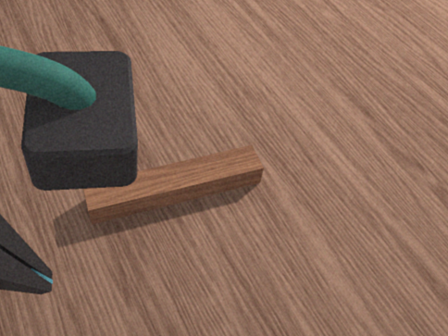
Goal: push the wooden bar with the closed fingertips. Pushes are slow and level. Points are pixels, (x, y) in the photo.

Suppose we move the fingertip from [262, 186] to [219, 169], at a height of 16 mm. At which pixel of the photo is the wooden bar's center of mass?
[174, 183]

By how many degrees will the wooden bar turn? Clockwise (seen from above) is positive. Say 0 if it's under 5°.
-16
